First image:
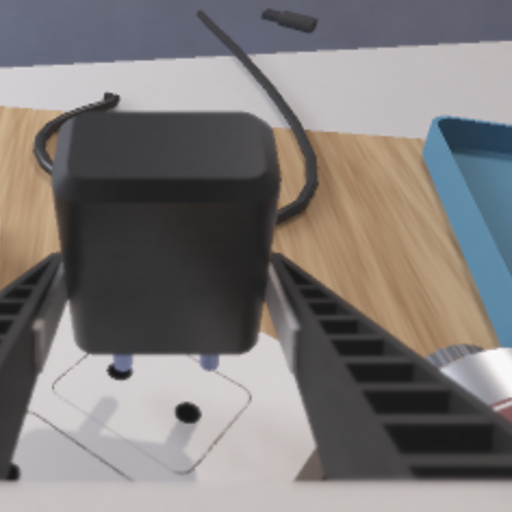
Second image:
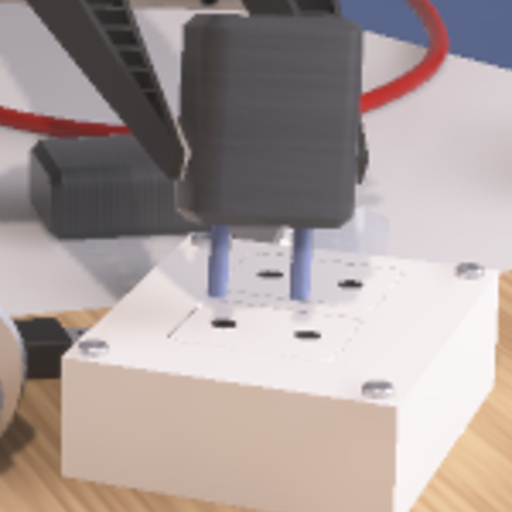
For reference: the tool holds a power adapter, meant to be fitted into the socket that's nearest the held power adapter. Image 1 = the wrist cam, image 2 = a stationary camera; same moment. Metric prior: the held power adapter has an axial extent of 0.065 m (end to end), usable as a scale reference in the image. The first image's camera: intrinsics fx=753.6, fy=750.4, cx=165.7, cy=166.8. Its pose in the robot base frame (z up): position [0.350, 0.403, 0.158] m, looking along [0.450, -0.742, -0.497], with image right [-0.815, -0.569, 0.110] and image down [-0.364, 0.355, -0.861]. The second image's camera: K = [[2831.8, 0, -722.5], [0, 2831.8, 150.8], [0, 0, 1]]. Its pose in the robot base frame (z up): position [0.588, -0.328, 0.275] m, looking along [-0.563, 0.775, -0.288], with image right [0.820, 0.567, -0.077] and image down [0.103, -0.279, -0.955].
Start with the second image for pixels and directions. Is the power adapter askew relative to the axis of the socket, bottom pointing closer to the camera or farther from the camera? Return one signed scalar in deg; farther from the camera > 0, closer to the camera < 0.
-14

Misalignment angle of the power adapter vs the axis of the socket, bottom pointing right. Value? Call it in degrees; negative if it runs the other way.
-2

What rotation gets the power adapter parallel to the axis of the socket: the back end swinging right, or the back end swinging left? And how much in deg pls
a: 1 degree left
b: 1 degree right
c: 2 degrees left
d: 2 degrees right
c

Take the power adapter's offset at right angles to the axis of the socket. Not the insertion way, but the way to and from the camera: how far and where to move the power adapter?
1.5 mm farther from the camera

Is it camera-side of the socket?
Yes.

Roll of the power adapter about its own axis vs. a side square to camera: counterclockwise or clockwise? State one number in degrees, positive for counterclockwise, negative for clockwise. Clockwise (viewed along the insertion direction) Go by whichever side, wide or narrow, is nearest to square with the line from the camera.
20

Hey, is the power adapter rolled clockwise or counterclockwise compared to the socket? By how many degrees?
Counterclockwise, 36 degrees

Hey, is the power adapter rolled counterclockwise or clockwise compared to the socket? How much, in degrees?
Counterclockwise, 36 degrees
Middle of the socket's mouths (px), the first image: [153, 391]
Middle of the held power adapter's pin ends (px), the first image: [166, 363]
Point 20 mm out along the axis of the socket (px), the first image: [162, 324]
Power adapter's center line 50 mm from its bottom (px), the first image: [166, 207]
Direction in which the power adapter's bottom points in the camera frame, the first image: [0.00, 0.73, 0.68]
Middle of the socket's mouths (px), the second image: [265, 329]
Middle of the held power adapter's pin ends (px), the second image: [258, 299]
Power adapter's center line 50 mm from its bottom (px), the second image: [269, 82]
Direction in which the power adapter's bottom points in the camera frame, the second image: [-0.03, 1.00, 0.07]
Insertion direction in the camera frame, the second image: [0.08, 0.95, 0.29]
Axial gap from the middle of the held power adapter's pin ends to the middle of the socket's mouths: 7.9 mm
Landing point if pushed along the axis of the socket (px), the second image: [257, 331]
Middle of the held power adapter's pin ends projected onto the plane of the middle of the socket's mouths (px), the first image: [162, 389]

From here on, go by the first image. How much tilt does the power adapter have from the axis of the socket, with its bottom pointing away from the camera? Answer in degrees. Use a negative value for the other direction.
14

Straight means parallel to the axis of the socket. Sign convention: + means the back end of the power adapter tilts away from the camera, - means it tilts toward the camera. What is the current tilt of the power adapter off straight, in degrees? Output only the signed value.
-14

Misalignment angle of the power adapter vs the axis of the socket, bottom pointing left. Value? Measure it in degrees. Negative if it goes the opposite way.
-5

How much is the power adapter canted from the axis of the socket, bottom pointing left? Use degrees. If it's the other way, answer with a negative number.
-5
